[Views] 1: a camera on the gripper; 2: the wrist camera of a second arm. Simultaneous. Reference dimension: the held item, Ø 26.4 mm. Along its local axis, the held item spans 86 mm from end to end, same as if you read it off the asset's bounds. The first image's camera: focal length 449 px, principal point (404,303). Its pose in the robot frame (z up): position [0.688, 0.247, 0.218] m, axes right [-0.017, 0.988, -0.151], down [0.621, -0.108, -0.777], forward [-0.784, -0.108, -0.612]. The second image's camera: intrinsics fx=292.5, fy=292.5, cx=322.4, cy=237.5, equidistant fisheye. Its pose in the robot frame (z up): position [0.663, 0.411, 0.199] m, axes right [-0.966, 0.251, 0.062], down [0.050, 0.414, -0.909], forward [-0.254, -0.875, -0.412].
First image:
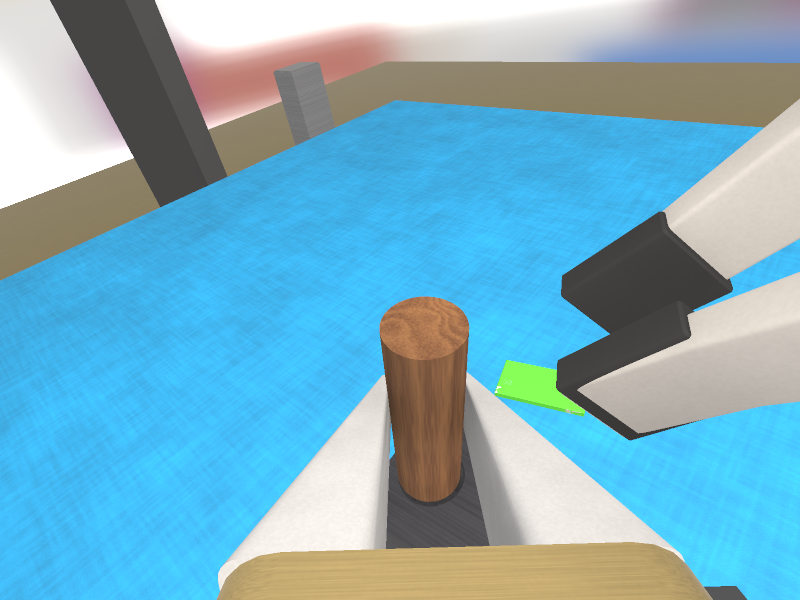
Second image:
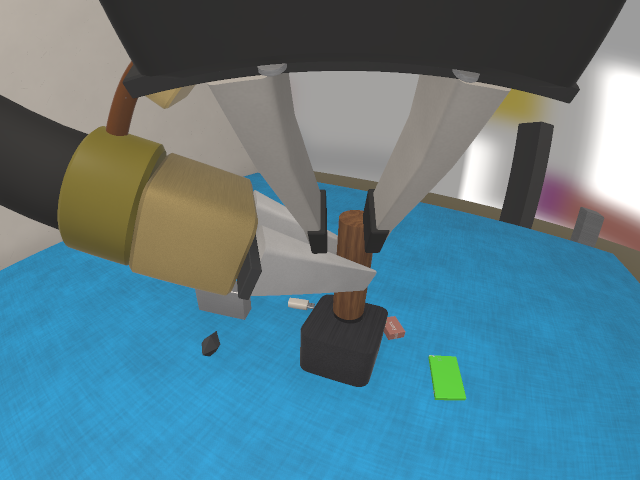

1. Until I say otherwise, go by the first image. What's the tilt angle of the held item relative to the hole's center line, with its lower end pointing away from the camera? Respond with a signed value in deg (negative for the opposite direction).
+4
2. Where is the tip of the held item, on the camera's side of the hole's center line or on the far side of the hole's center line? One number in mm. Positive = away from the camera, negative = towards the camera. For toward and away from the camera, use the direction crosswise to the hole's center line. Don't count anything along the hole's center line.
-0.7
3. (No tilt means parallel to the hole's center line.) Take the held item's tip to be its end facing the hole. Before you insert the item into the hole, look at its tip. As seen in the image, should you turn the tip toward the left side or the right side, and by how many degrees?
The right side, 5 degrees
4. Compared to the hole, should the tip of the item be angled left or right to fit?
Right.
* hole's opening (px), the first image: (431,473)
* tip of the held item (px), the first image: (428,470)
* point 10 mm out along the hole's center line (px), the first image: (428,460)
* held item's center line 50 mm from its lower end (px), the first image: (426,398)
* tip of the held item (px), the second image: (348,308)
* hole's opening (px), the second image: (348,312)
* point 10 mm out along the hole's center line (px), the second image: (350,303)
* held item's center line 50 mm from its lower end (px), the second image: (353,260)
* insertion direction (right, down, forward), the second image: [-0.06, 0.91, 0.41]
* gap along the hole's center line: 3.9 mm
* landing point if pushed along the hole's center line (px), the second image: (347,312)
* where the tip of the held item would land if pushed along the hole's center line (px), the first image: (430,475)
